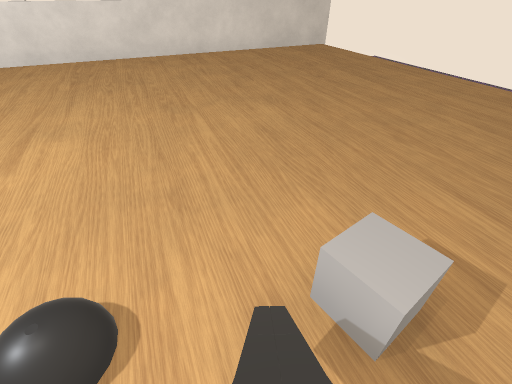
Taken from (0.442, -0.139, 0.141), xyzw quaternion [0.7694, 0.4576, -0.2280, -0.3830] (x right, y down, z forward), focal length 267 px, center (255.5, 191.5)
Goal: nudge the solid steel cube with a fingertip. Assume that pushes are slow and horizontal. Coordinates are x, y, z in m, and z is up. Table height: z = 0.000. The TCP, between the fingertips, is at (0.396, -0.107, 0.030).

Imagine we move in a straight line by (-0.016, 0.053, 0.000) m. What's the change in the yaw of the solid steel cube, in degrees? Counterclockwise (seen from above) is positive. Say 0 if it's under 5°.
-30
